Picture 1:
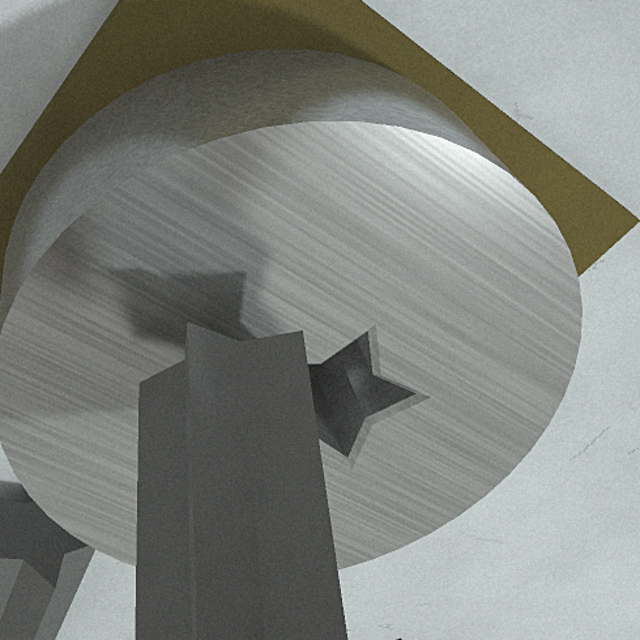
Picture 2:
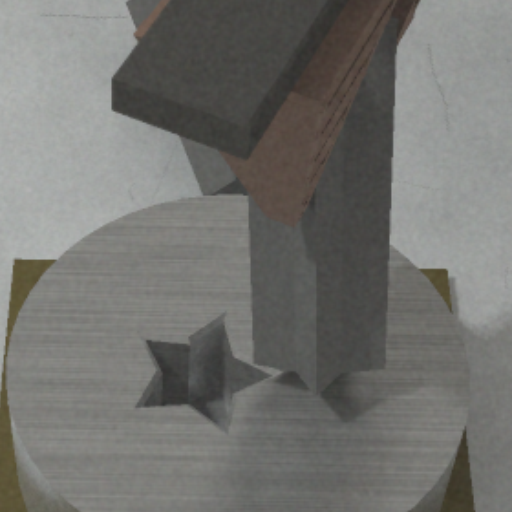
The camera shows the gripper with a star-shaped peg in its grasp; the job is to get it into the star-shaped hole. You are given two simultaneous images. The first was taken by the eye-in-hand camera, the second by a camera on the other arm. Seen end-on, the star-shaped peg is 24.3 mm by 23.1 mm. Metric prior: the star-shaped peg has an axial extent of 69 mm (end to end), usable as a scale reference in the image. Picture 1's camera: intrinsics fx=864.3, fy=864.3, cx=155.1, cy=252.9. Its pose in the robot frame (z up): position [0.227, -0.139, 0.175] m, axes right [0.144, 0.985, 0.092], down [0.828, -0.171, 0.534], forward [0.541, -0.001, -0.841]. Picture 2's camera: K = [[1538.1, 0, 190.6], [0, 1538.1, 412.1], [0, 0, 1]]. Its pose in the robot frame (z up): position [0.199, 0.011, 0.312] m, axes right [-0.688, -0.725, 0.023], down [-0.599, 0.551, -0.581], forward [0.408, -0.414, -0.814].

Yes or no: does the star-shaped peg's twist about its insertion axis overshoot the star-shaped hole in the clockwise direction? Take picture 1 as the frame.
Yes

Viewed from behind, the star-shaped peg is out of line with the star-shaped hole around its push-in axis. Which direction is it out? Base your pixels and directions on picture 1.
Clockwise

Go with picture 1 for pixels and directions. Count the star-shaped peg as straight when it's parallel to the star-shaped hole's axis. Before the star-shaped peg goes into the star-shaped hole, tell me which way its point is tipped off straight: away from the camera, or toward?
Toward

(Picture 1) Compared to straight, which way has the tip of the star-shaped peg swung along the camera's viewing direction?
Toward the camera

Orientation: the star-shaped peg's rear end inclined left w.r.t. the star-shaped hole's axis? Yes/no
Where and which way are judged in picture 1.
yes

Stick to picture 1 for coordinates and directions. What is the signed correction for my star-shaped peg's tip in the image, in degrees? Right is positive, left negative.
-9°

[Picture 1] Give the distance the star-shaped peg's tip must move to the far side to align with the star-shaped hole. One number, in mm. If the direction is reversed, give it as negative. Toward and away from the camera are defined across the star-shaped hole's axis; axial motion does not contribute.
+18.1

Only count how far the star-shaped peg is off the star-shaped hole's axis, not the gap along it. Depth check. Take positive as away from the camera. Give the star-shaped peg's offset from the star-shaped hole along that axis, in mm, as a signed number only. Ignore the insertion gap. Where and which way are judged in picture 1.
-18.1
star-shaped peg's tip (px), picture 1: (230,372)
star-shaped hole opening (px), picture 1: (332,403)
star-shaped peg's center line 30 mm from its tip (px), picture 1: (246,592)
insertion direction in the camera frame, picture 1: [-0.09, -0.53, 0.84]
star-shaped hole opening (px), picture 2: (201,370)
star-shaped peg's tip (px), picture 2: (320,353)
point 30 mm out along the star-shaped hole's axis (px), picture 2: (206,267)
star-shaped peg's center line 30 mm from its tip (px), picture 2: (320,217)
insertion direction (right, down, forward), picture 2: [-0.02, 0.58, 0.81]
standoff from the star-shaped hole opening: 6.8 mm
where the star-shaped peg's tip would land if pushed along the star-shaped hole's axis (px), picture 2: (317,375)
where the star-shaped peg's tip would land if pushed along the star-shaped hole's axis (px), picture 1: (222,341)
